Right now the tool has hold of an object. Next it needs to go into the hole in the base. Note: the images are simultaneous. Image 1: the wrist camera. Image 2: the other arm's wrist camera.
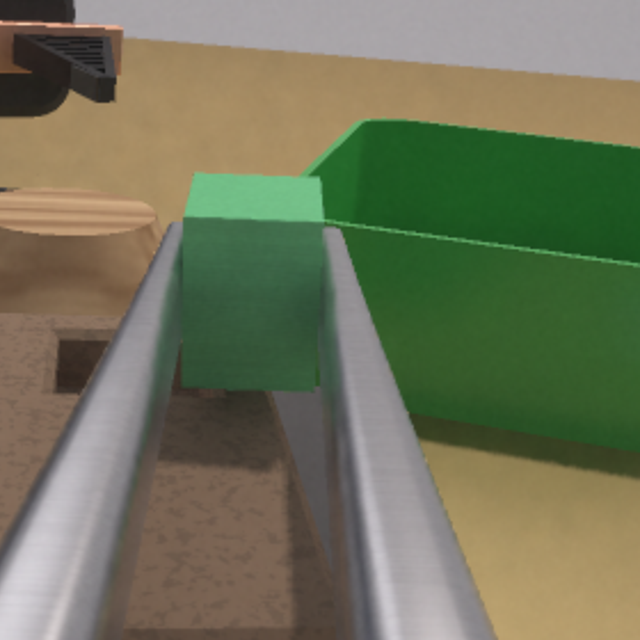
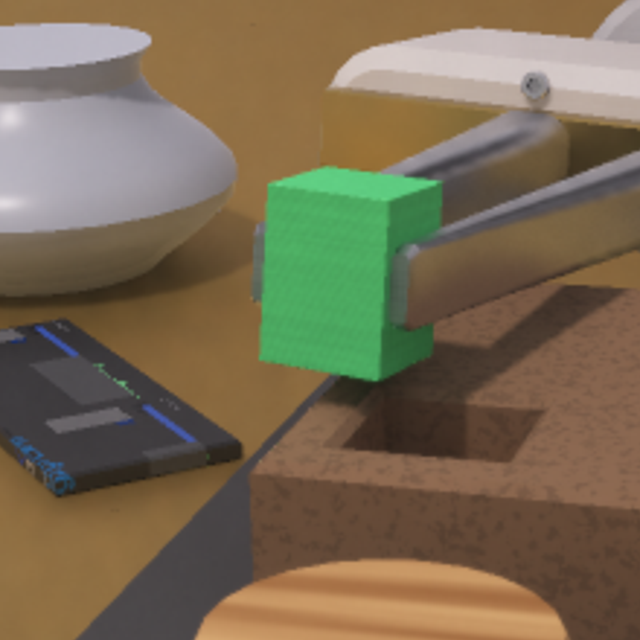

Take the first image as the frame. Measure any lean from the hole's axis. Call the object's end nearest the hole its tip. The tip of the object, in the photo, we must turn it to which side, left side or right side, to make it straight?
left
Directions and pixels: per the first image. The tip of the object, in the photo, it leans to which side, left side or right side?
right
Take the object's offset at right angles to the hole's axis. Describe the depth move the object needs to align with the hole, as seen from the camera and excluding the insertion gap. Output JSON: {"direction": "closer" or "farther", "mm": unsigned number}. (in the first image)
{"direction": "farther", "mm": 7.5}
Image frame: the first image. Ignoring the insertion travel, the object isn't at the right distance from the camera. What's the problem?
It's too close to the camera.
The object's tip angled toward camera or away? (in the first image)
away
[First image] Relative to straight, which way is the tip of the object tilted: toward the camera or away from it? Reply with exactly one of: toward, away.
away
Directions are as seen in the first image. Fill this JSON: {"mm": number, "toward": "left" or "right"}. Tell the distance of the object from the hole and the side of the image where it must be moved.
{"mm": 15.6, "toward": "left"}
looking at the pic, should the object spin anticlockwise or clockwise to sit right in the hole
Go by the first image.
anticlockwise
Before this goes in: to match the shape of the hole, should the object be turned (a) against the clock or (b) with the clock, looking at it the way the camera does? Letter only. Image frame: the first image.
a
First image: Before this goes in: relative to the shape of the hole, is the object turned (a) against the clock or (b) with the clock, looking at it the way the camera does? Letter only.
b
